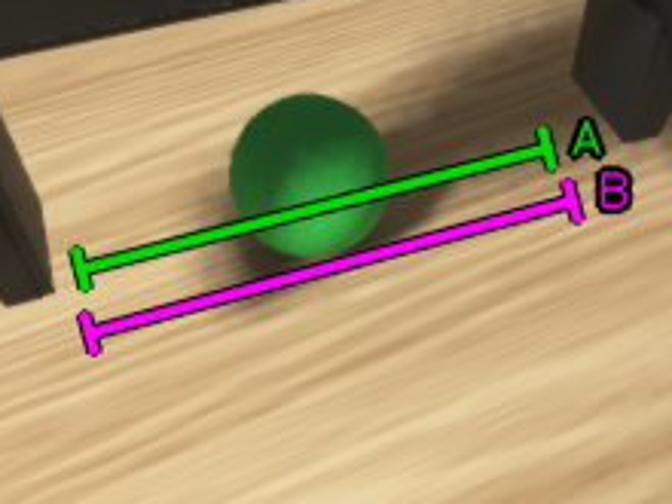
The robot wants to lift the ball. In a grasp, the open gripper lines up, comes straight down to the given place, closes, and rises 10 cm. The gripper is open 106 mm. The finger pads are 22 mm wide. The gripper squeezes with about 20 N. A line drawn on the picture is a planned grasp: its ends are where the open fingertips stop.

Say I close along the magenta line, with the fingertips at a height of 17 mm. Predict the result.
It slips out as the fingers close.
